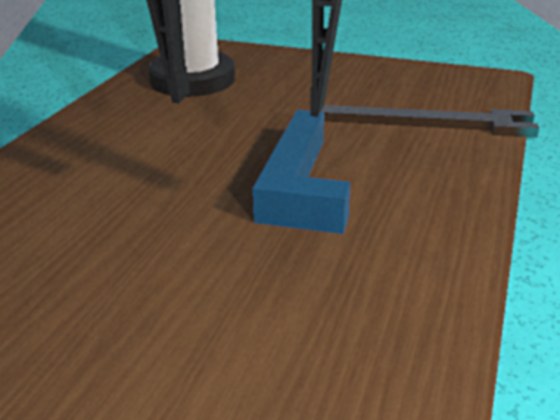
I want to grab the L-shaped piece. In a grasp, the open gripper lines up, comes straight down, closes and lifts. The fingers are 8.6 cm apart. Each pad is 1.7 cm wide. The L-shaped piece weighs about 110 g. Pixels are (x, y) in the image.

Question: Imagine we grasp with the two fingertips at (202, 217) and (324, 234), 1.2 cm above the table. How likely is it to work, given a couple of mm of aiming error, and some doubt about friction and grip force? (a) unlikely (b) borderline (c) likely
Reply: a
